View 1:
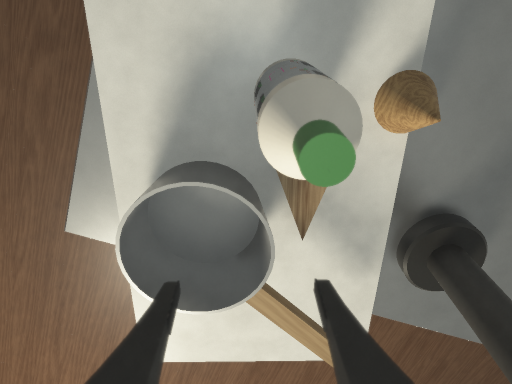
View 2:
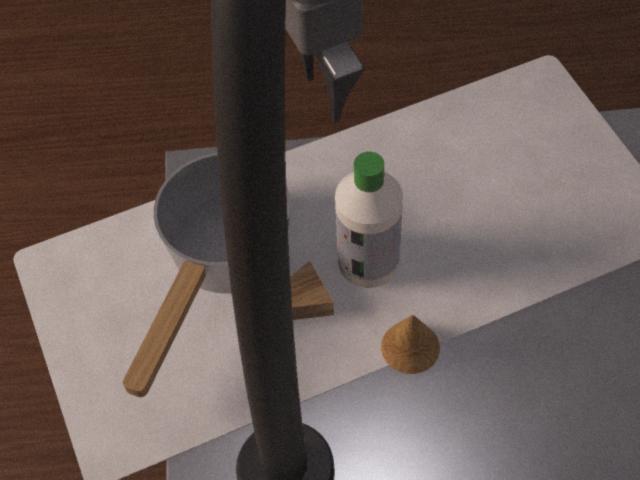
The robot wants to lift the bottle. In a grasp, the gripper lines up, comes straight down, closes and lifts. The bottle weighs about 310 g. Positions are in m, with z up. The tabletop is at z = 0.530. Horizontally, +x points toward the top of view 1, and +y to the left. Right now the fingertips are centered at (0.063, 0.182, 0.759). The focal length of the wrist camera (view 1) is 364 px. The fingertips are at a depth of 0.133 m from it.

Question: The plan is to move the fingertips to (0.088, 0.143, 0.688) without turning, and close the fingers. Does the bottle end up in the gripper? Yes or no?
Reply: Yes

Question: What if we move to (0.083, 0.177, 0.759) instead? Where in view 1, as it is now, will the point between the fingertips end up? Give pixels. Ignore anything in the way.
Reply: (261, 239)

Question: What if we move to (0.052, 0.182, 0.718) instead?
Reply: (247, 247)
